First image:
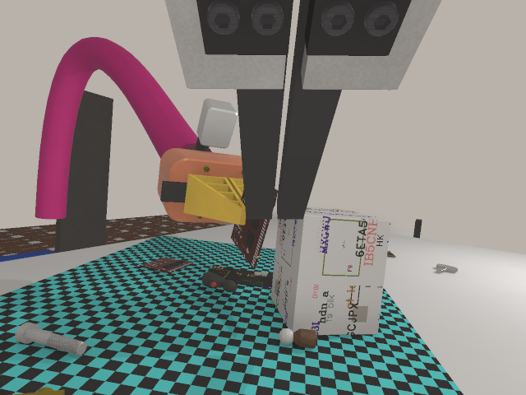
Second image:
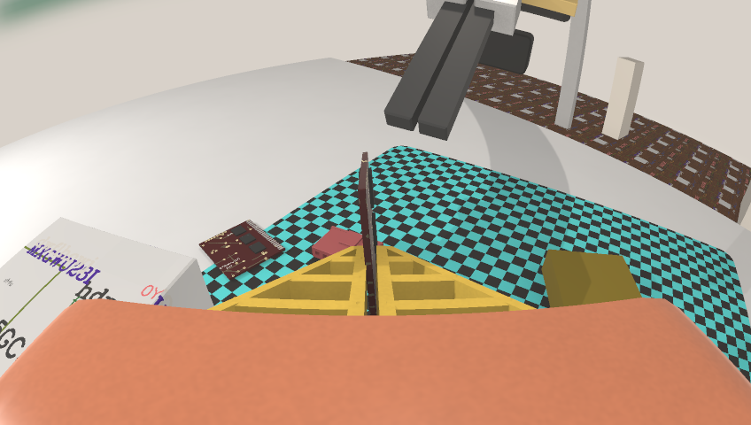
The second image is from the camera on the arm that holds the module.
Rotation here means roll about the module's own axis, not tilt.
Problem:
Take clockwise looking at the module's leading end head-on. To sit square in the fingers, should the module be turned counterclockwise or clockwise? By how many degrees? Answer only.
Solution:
4° counterclockwise
